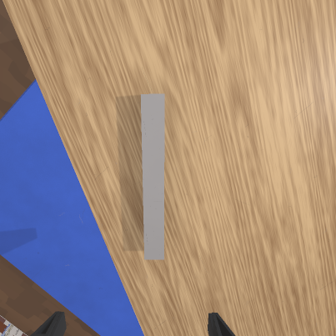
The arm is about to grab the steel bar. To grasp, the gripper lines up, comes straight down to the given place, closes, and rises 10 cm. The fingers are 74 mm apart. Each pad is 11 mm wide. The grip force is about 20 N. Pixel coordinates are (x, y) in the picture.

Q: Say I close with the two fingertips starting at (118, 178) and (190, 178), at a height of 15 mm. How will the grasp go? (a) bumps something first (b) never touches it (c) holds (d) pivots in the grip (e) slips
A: c
